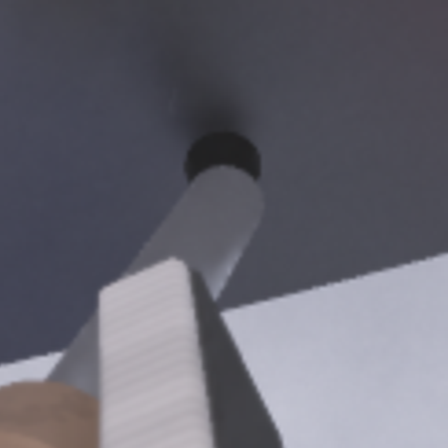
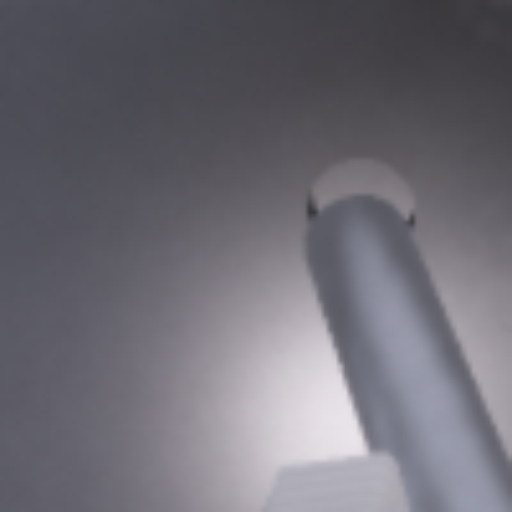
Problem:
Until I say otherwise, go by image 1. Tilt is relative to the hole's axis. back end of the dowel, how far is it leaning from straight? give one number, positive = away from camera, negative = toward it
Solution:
-10°

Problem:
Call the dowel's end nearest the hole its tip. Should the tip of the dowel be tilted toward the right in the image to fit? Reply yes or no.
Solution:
no
